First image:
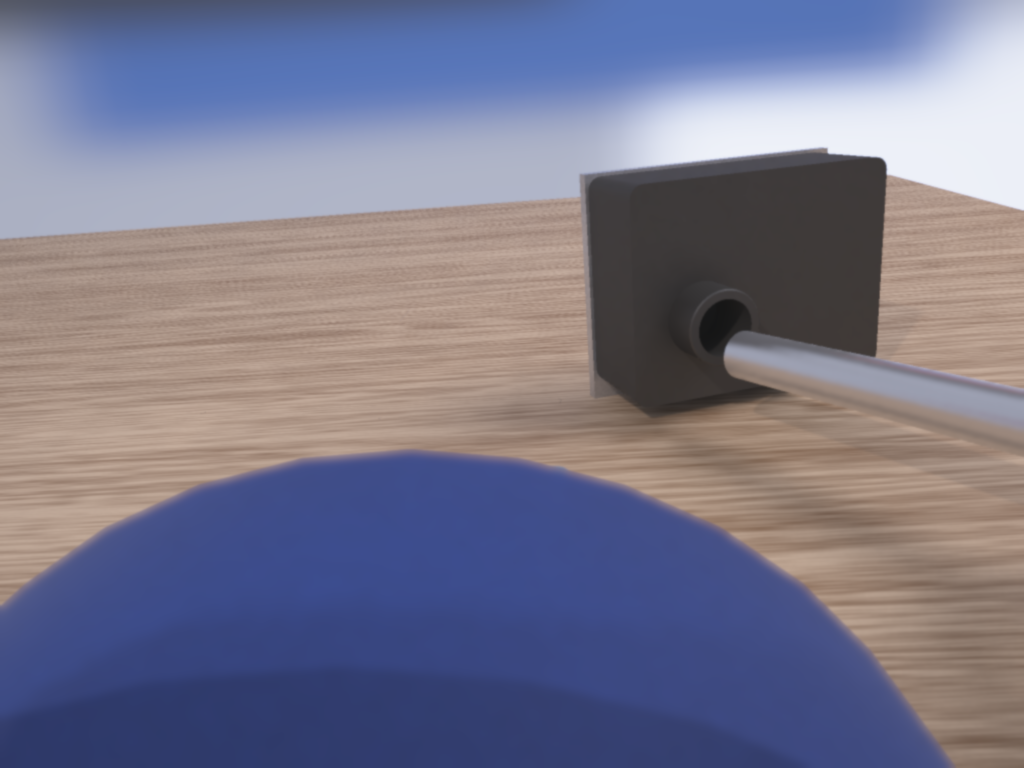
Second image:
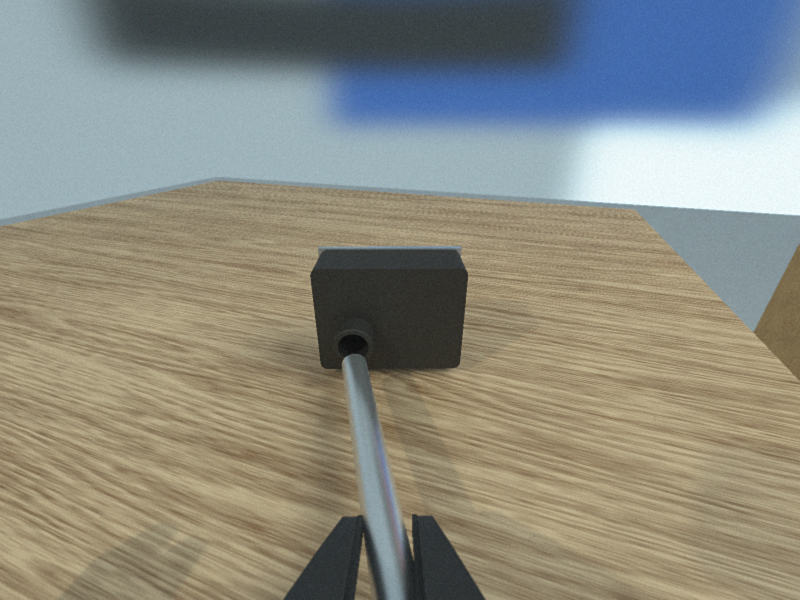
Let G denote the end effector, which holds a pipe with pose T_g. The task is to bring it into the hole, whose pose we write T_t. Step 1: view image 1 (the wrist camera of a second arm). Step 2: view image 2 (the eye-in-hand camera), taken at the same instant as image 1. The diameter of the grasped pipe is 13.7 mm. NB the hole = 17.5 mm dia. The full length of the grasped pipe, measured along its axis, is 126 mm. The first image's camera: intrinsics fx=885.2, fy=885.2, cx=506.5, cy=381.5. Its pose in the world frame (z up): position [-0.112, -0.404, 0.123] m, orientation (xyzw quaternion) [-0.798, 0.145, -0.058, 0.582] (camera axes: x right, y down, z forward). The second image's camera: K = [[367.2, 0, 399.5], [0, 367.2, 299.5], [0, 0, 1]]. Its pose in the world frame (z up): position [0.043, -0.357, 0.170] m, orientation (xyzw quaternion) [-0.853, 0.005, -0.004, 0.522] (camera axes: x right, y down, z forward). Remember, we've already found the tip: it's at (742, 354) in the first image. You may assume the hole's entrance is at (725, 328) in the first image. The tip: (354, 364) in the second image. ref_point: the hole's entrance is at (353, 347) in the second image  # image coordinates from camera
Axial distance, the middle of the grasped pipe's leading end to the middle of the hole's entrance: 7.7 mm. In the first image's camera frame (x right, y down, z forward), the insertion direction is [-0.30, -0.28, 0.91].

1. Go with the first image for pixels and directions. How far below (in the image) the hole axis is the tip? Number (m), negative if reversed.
0.0049

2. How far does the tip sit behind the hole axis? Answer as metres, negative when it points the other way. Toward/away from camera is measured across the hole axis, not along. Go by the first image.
0.0039

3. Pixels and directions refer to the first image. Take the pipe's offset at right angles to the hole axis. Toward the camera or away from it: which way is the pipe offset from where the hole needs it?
Away

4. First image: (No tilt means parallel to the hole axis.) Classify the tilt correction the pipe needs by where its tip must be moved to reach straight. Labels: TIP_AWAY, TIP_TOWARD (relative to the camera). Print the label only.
TIP_AWAY

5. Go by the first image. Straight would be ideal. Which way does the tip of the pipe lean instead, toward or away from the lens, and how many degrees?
Toward the lens, 9°

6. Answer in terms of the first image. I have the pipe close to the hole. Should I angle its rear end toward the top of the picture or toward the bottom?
Bottom
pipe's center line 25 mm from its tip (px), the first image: (809, 370)
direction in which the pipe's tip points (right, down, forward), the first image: [-0.48, -0.20, 0.85]
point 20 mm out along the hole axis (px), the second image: (349, 369)
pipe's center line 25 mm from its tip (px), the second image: (359, 392)
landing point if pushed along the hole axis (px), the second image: (355, 356)
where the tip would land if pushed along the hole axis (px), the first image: (728, 347)

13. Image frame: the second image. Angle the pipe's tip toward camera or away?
toward

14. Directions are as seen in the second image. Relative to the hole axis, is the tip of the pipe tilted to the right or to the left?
left
